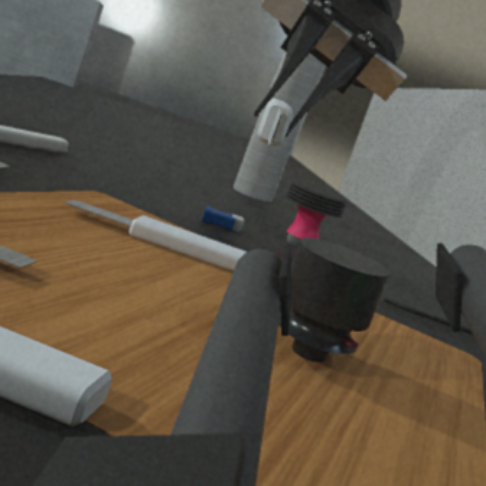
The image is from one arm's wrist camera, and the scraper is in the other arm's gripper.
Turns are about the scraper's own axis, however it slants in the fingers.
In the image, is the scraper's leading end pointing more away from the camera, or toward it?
toward
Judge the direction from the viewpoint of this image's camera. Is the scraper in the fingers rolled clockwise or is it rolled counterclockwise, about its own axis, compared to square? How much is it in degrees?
counterclockwise, 16 deg
